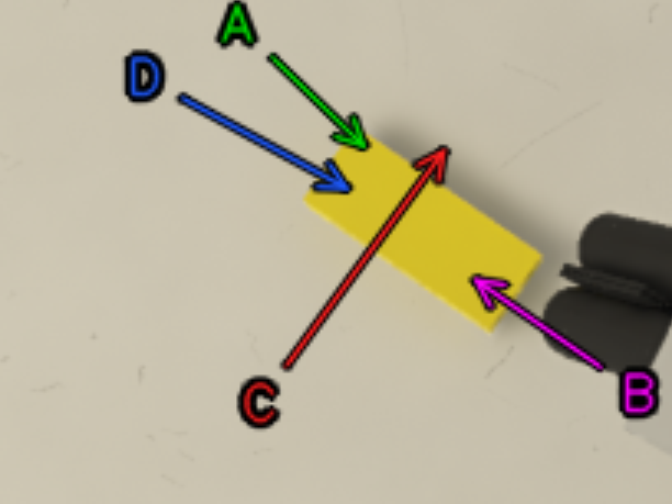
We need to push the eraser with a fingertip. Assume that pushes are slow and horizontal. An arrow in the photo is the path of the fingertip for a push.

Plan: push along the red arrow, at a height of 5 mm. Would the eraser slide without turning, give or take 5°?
No
